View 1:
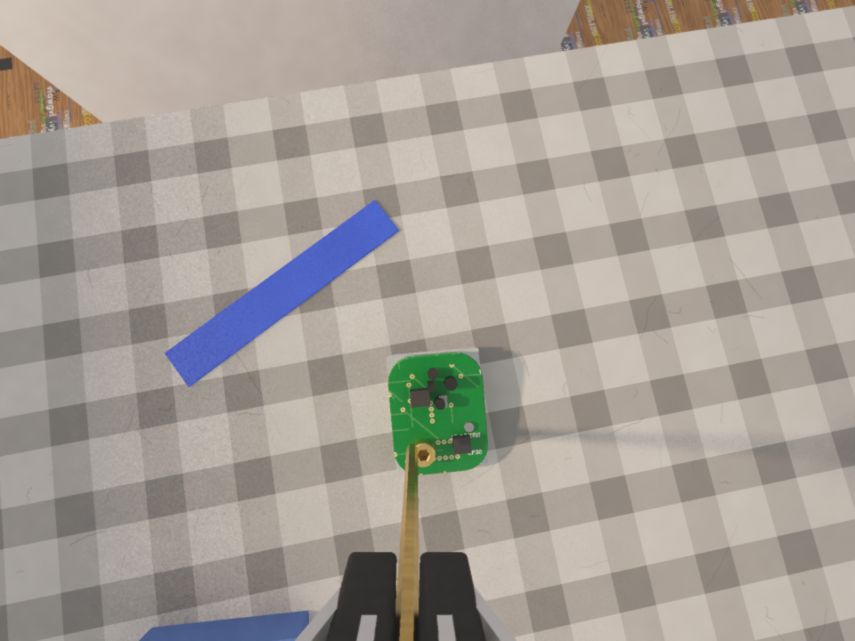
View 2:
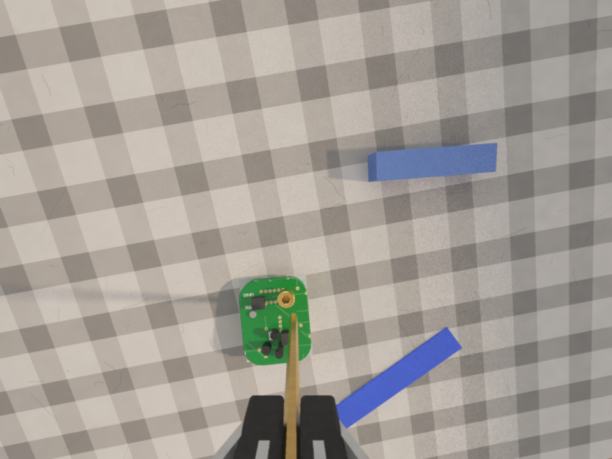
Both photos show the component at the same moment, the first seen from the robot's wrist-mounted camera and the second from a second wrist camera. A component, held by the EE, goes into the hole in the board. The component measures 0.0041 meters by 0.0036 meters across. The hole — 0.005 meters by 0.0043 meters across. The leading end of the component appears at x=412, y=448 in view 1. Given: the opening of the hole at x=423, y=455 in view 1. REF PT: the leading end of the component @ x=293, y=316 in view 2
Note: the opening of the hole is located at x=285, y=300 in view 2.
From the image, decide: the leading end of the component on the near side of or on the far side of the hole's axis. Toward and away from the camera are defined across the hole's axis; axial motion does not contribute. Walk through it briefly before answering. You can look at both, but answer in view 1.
View 1: leading end at x=412, y=448, hole at x=423, y=455
View 2: leading end at x=293, y=316, hole at x=285, y=300
Let g be the gap along the axis, d the offset away from view 1's camera, and s the offset to the right in view 1
s ≈ -4.2 mm
In view 1 it looks -2.7 mm out along the axis: 0.38 g + 0.92 d + 0.03 s = -2.7
In view 2 it looks 7.8 mm out along the axis: 0.29 g - 0.95 d + 0.15 s = 7.8
Solving: g = 8.5 mm, d = -6.3 mm
So: near side

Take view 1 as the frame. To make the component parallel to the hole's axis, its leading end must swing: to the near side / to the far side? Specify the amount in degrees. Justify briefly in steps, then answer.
If it were straight, the component would be seen about 22° from end-on
It's seen about 22° from end-on
Its rear end leans 22 - 22 = 0°
So: 0°

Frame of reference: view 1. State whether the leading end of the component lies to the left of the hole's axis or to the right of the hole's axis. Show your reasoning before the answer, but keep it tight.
Leading end at x=412, y=448, hole at x=423, y=455
Gap along the axis ≈ 8.4 mm
Pushed straight in, it lands at x=412, y=440
Its miss has a component of 10.7 px left
Scale that way ≈ 2.54 px/mm
Offset = 10.7 / 2.54 = 4.2 mm
So: left
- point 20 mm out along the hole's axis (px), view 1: x=424, y=479
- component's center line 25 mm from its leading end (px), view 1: x=411, y=481
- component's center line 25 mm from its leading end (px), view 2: x=293, y=338
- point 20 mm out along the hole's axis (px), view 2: x=284, y=312
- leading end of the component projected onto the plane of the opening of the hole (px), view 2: x=293, y=311

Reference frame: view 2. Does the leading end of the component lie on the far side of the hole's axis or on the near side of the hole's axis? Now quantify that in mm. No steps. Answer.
5.9 mm to the far side
